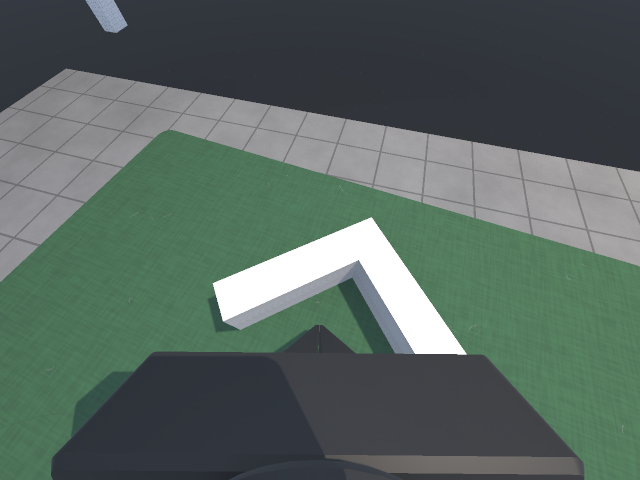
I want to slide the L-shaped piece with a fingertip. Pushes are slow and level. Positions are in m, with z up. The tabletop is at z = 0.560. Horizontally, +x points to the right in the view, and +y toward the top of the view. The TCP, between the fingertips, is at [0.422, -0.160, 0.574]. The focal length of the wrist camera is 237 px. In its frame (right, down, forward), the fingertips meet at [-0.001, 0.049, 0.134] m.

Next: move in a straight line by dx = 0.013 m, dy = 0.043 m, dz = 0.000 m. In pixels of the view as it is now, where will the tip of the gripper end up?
[339, 257]

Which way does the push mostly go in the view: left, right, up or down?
up

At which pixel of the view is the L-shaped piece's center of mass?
[359, 305]

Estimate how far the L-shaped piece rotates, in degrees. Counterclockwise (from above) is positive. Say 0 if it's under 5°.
-10
